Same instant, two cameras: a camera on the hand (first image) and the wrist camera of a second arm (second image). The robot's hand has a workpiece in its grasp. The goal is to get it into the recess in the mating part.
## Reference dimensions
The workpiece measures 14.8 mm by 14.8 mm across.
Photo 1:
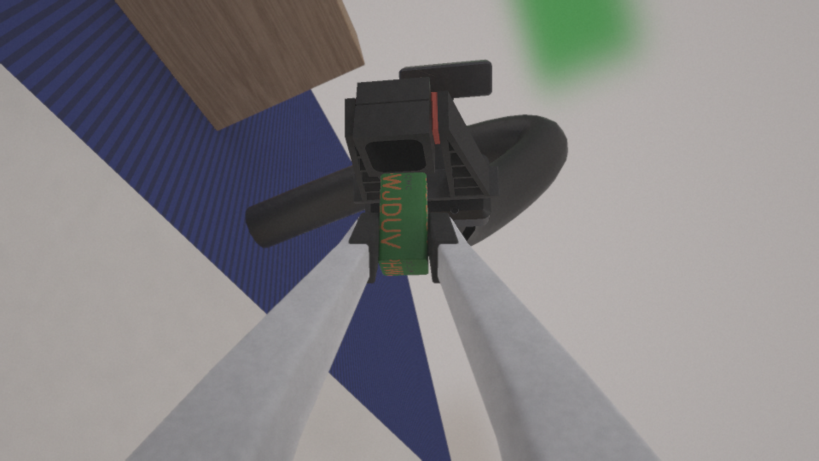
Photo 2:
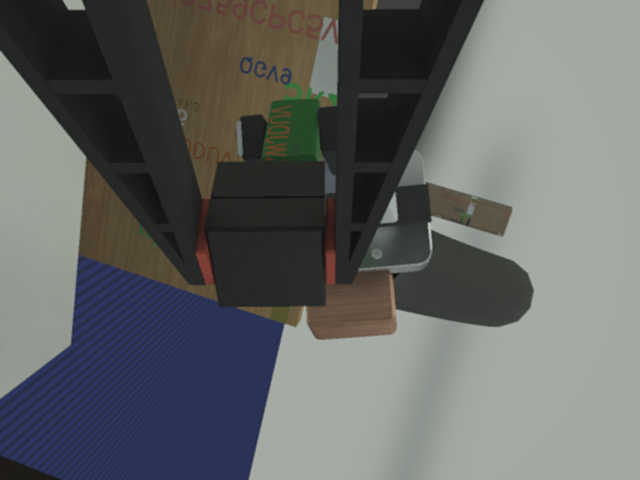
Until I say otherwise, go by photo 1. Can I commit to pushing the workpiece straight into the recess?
Not yet. Turn the workpiece 4 deg counterclockwise, as seen from its tail end. Shift the workpiece 3.1 mm left and 2.8 mm to the far side. Then slide it straight in.
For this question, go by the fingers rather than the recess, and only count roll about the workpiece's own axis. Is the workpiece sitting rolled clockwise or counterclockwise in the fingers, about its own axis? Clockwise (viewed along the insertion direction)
Counterclockwise
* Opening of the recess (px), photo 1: (396, 156)
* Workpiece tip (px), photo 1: (404, 184)
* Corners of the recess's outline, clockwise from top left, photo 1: (362, 142), (421, 138), (427, 170), (374, 172)
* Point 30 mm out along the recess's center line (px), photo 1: (393, 235)
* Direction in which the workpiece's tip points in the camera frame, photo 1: [0.00, -0.91, 0.41]
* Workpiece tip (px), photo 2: (291, 179)
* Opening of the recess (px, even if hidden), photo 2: (274, 202)
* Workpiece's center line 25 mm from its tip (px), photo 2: (296, 128)
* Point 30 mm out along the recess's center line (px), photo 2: (281, 135)
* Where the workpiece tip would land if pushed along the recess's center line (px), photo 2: (289, 209)
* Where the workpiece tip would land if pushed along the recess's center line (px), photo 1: (405, 152)
